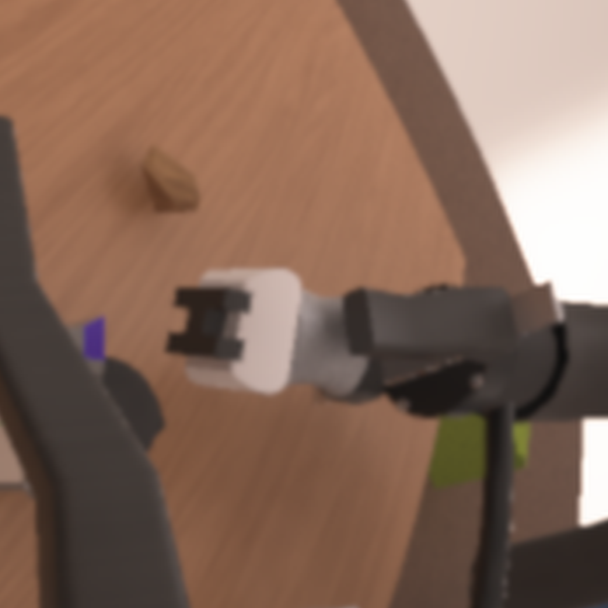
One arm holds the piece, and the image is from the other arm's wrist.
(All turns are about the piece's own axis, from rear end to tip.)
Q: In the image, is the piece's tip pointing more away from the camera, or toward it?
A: Toward
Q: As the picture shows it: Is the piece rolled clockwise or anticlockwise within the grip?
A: Clockwise
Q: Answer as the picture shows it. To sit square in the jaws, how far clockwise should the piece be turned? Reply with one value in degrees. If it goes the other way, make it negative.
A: -18.2
